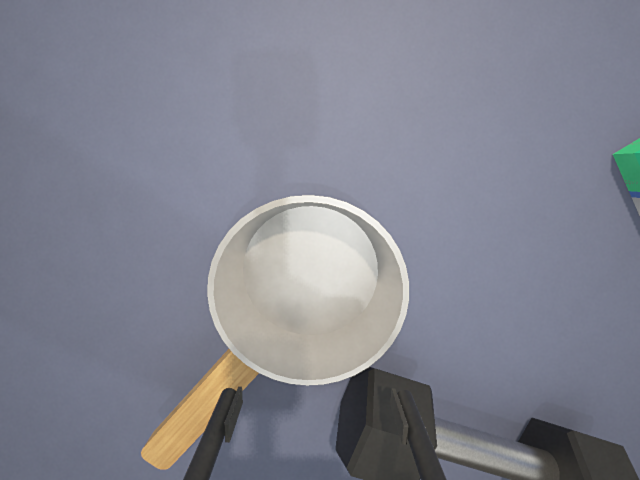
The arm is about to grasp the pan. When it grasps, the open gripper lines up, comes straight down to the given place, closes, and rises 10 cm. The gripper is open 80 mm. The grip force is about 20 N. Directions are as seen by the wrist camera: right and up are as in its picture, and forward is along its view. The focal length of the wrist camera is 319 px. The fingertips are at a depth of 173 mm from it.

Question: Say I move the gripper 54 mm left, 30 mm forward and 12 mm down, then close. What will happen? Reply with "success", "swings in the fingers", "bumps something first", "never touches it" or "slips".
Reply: swings in the fingers
